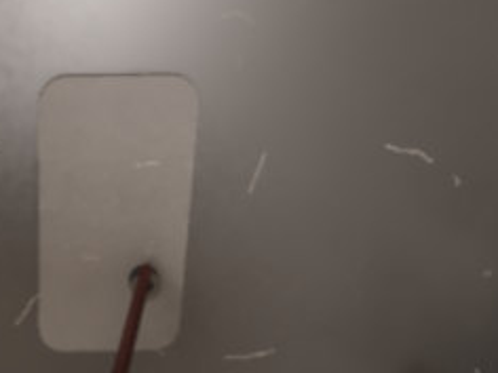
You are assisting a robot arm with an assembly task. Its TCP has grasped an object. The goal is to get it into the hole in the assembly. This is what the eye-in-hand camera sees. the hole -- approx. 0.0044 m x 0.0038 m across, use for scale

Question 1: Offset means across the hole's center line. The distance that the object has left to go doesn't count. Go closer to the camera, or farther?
Farther.
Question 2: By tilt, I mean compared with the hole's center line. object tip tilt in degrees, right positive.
13
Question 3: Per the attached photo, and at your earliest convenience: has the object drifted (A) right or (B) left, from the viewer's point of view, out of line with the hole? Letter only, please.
A
